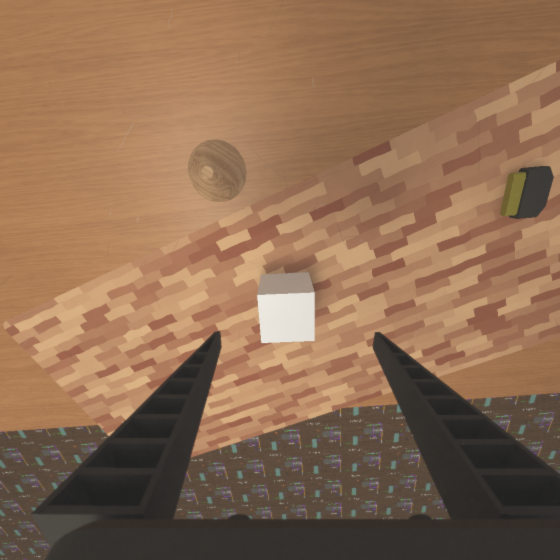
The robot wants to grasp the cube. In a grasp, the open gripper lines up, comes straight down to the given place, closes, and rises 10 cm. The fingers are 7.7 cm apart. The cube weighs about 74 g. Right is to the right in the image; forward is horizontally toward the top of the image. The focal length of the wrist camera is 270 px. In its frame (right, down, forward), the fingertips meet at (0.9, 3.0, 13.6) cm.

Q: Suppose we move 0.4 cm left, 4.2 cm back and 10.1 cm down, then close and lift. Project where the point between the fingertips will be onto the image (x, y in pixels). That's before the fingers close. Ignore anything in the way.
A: (284, 313)

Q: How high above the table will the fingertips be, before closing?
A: 1.3 cm

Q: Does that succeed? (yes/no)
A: yes

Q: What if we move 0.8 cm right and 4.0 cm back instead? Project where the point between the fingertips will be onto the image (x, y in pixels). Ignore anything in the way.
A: (309, 399)

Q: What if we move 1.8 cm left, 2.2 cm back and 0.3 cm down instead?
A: (262, 370)

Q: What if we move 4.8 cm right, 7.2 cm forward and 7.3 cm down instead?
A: (366, 181)
